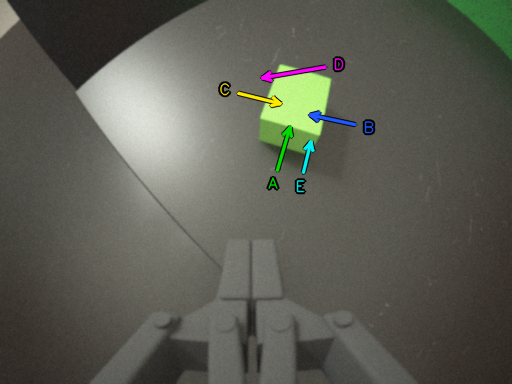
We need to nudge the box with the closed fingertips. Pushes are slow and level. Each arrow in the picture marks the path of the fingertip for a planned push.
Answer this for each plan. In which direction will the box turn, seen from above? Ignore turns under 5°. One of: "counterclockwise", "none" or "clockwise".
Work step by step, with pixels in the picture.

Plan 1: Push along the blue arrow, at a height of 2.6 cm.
Center of mass: (295, 108)
Path: (354, 124) to (310, 115)
Looking along the push, its line passes 0.9 cm left of the center of mass.
Pushing on the left turns it clockwise.
Answer: clockwise
